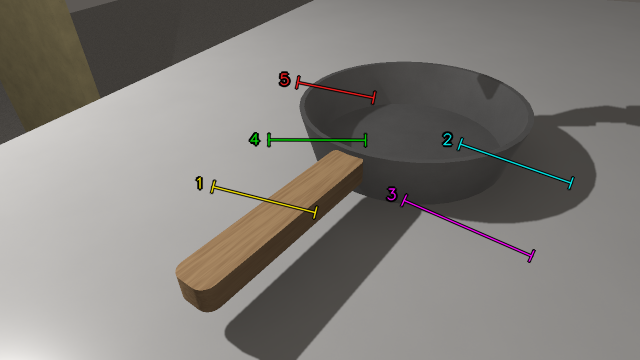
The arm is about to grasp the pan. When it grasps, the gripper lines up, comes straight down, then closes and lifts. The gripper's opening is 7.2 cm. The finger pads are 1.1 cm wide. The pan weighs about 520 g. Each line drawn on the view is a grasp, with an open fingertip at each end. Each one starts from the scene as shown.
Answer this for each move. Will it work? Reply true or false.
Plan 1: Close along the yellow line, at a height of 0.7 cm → false
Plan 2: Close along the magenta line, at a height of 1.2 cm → false
